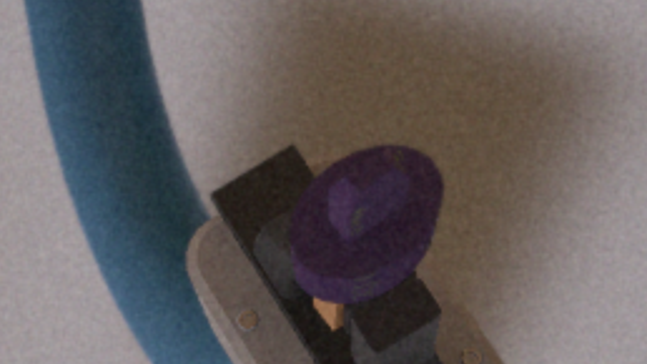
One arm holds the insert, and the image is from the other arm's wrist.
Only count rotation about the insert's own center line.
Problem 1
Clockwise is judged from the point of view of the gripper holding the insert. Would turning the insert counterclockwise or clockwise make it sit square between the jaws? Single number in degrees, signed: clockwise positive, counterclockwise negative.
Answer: -5
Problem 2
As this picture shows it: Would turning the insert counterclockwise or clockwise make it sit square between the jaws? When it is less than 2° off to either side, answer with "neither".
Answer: Clockwise
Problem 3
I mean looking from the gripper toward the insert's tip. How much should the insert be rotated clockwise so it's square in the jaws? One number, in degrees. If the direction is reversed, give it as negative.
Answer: -5
